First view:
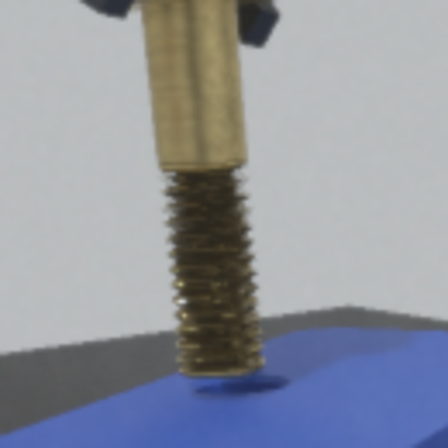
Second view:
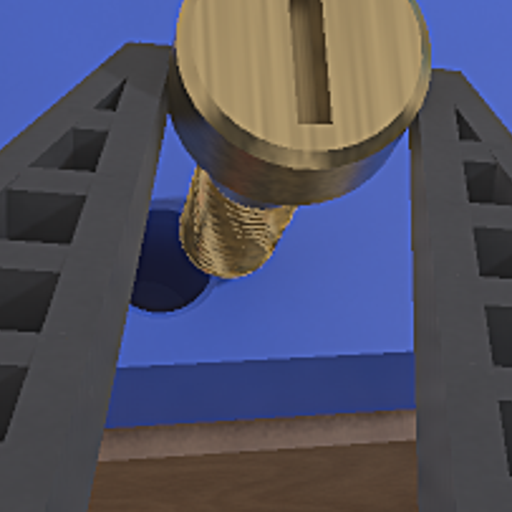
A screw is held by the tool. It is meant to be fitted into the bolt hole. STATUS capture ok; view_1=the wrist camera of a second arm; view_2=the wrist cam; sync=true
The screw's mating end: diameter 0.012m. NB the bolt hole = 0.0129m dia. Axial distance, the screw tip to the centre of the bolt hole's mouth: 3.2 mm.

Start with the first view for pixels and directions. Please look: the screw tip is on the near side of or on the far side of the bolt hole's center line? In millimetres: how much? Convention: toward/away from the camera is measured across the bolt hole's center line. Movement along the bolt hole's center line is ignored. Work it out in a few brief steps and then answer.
The first view: leading end at (222, 371), bolt hole at (239, 383)
The second view: leading end at (228, 231), bolt hole at (160, 257)
Let g be the gap along the axis, d the offset away from the first view's camera, and s the offset to the right in the first view
s ≈ -2.2 mm
In the first view it looks 1.7 mm out along the axis: 0.98 g + 0.19 d = 1.7
In the second view it looks 7.1 mm across the axis (right is positive): -0.73 d - 0.69 s = 7.1
Solving: g = 3.2 mm, d = -7.6 mm
Final answer: 7.6 mm to the near side
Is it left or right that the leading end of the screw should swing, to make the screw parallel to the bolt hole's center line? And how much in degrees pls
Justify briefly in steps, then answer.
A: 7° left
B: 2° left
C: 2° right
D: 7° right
Leading end at (222, 371)
30 mm back along its center line: (200, 132)
If it were straight, that would be at (206, 132)
The difference has a component of 6.8 px left
At about 7.97 px/mm, that's 6.8 / 7.97 = 0.9 mm
Its rear end leans asin(0.9 / 30) = 2° that way, so its leading end points right
Final answer: B
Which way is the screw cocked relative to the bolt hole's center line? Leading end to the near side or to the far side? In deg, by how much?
0°
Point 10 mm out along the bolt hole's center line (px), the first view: (234, 311)
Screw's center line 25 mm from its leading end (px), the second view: (258, 160)
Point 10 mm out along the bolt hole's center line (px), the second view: (166, 230)
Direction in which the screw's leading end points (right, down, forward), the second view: [-0.23, 0.41, 0.88]
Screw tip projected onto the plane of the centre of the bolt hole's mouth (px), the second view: (225, 240)
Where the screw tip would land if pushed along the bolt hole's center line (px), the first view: (223, 395)
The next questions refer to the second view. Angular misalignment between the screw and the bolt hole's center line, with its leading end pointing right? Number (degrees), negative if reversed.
-1
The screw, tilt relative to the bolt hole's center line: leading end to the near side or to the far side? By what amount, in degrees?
1° to the far side
